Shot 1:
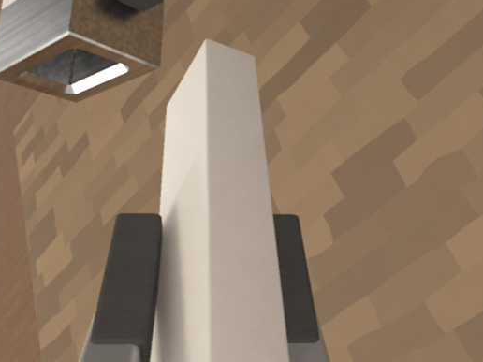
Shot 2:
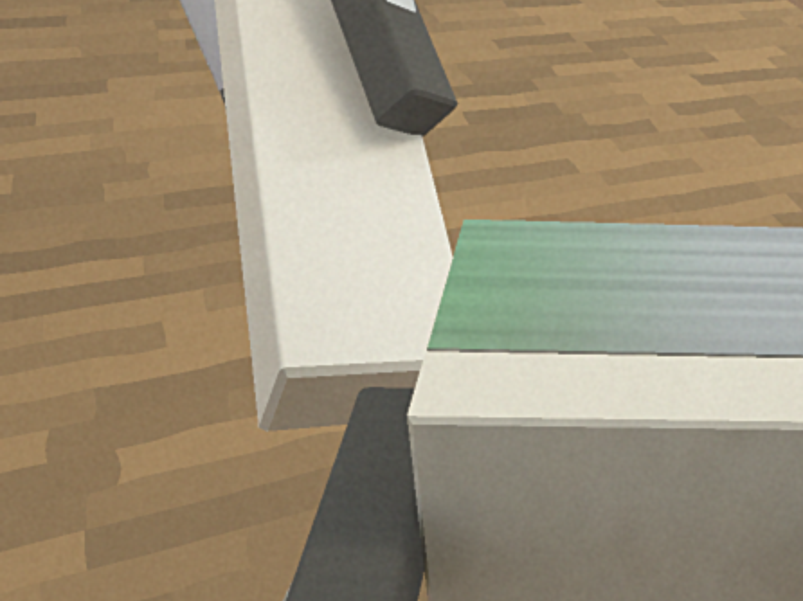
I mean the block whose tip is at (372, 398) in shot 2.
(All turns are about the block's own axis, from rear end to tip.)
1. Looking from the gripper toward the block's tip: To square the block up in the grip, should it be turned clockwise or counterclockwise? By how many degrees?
counterclockwise, 24.3 degrees
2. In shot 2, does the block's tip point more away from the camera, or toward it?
toward
